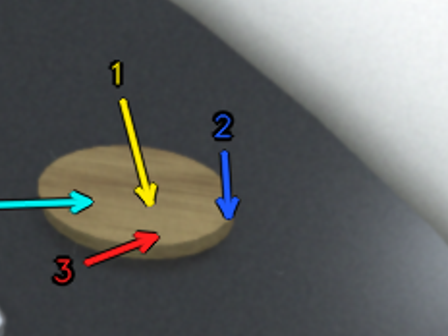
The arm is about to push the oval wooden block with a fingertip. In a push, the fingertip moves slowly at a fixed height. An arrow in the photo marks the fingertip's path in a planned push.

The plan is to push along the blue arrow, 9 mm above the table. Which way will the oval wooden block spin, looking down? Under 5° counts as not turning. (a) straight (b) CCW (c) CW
c
